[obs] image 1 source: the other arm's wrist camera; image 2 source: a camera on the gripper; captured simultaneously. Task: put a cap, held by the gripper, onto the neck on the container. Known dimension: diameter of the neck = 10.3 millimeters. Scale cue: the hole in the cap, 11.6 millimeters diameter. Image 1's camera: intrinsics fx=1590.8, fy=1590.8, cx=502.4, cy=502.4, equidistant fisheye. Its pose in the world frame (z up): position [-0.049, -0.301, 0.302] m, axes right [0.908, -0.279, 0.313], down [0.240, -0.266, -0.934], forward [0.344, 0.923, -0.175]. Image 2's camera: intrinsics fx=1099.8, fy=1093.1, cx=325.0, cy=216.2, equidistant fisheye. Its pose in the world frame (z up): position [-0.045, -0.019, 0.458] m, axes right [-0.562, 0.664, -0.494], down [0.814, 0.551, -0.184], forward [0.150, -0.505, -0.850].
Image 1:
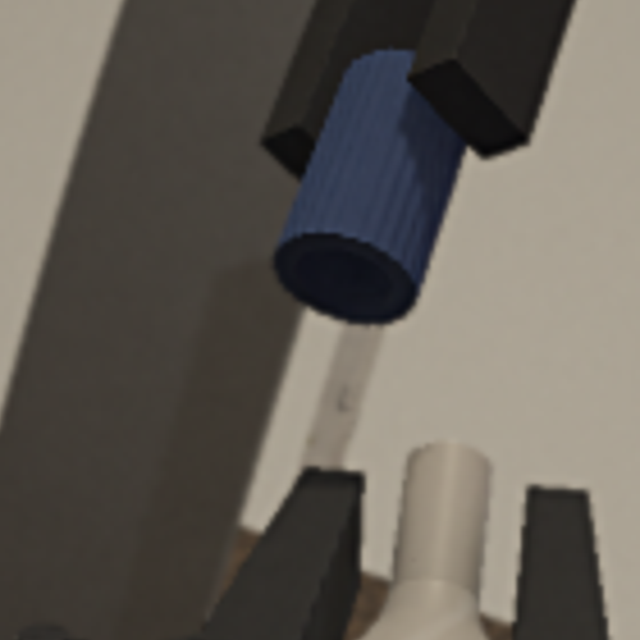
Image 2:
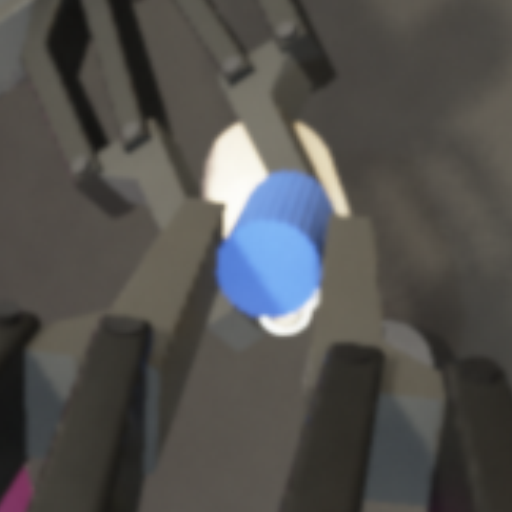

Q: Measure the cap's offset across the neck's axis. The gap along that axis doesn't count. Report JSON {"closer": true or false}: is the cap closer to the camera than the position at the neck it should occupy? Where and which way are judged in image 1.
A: {"closer": true}
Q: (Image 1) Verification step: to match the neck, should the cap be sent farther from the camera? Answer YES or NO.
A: YES
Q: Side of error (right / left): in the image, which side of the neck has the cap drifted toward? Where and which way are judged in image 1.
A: Left
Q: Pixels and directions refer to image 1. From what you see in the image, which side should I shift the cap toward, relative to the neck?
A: The right
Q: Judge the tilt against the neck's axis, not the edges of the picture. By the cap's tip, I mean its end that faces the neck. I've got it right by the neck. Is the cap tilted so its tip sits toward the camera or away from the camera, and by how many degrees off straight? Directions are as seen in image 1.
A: Tip away from the camera, 5°
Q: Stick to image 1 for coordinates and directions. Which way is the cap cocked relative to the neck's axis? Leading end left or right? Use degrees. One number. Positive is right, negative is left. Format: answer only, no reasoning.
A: -8
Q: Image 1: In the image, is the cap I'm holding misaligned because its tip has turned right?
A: No
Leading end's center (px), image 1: [344, 280]
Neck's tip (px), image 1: [449, 465]
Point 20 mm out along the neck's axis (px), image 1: [465, 334]
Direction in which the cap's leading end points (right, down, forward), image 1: [-0.23, 0.86, -0.47]
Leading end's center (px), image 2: [288, 215]
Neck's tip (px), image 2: [285, 310]
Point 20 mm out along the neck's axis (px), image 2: [290, 351]
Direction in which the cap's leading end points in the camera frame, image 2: [0.08, -0.31, 0.95]
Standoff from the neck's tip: 10.6 mm
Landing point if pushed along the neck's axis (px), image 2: [286, 198]
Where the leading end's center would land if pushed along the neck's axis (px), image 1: [330, 354]
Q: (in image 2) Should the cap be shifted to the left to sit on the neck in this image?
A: Yes
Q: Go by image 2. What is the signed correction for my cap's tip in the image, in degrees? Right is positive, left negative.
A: -9°
